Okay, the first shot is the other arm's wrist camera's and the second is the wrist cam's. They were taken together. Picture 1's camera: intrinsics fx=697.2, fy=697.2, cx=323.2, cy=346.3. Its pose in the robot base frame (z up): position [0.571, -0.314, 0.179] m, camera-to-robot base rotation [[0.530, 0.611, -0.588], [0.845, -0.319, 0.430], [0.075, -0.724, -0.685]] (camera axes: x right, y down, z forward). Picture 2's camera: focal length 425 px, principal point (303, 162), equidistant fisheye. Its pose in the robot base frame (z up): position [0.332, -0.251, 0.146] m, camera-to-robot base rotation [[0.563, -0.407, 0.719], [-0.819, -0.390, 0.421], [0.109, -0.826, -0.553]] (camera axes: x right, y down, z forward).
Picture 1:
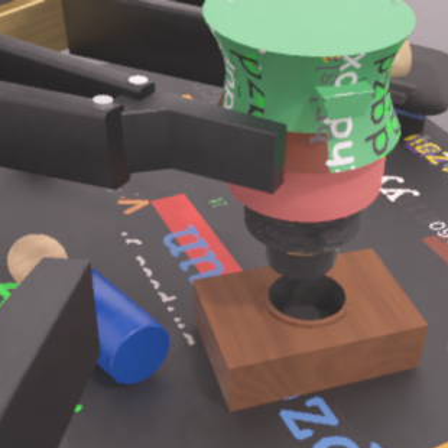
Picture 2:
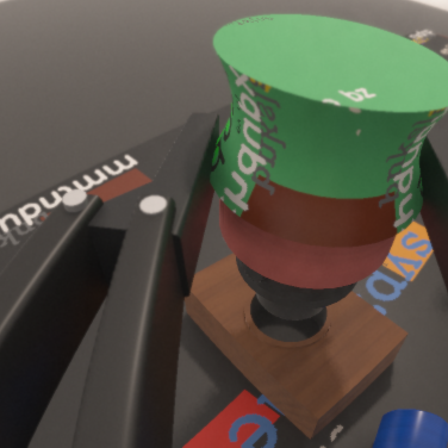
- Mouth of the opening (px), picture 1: (307, 294)
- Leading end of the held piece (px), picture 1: (301, 258)
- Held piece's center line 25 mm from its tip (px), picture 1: (303, 195)
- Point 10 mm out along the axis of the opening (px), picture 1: (308, 272)
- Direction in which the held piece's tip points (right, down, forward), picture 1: [-0.05, 0.70, 0.71]
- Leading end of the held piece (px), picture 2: (291, 291)
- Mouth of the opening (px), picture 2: (288, 309)
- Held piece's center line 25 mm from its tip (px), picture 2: (303, 237)
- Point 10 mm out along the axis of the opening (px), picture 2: (291, 292)
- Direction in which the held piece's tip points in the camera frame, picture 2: [-0.15, 0.82, 0.56]
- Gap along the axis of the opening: 14.8 mm
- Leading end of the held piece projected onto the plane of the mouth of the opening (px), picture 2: (288, 317)
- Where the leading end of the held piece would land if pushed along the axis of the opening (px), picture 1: (299, 291)
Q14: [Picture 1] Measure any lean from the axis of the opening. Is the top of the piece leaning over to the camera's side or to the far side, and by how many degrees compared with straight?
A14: To the camera's side, 2 degrees.
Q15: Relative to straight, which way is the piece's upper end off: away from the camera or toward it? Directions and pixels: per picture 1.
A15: Its upper end is off toward the camera.
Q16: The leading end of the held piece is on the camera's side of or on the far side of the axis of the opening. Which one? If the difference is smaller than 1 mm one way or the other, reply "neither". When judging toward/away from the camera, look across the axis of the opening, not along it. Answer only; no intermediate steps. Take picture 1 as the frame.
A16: Far side
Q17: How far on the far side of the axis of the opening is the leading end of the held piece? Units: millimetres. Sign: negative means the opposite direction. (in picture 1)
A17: 1.4
